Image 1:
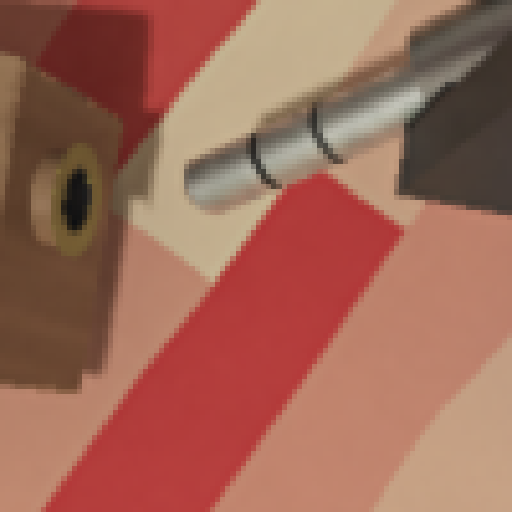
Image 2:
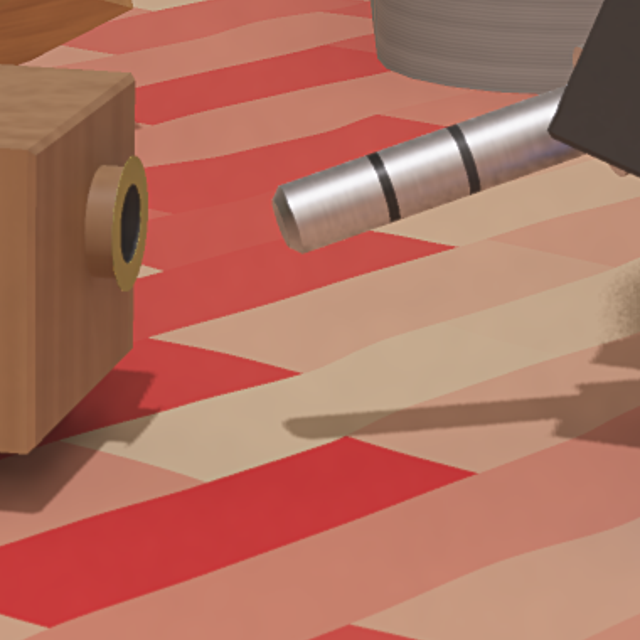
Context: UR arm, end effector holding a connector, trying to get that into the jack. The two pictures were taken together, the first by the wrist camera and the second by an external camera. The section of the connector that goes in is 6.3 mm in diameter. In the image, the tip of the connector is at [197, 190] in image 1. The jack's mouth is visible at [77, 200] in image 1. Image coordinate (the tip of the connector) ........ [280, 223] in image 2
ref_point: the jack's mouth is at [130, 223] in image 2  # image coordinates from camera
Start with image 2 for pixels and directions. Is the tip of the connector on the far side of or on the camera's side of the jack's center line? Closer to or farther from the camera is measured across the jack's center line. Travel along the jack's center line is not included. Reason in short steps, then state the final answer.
Image 2: tip at [280, 223], jack at [130, 223]
Image 1: tip at [197, 190], jack at [77, 200]
Let g be the gap along the axis, d the offset away from image 2's camera, and s the offset downward in image 2
s ≈ -1.0 mm
In image 2 it looks 13.2 mm out along the axis: 0.97 g + 0.25 d = 13.2
In image 1 it looks -2.7 mm across the axis (down is positive): -0.93 d + 0.37 s = -2.7
Solving: g = 13.0 mm, d = 2.5 mm
Answer: Far side
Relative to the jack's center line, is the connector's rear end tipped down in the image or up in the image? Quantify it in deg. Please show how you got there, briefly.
Tip at [280, 223]
20 mm back along its center line: [493, 148]
If it were straight, that would be at [506, 239]
The difference has a component of 90.9 px up in the image
At about 11.47 px/mm, that's 90.9 / 11.47 = 7.9 mm
Its rear end leans asin(7.9 / 20) = 23° that way, so its tip points down in the image
Answer: Up, 23°
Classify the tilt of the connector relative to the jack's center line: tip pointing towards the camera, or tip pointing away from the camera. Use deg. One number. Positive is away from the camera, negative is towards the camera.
-20
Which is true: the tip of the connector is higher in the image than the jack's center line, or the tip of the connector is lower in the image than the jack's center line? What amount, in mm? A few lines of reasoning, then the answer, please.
Tip at [280, 223], jack at [130, 223]
Gap along the axis ≈ 13.0 mm
Pushed straight in, it lands at [137, 213]
Its miss has a component of 11.2 px up in the image
Scale that way ≈ 11.34 px/mm
Offset = 11.2 / 11.34 = 1.0 mm
Answer: Higher, 1.0 mm
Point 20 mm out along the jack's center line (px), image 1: [260, 224]
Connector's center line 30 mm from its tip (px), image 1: [441, 83]
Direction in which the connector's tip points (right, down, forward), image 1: [-0.88, 0.30, 0.36]
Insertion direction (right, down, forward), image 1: [-0.99, -0.13, 0.10]
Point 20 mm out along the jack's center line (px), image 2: [353, 240]
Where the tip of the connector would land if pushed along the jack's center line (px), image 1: [79, 175]
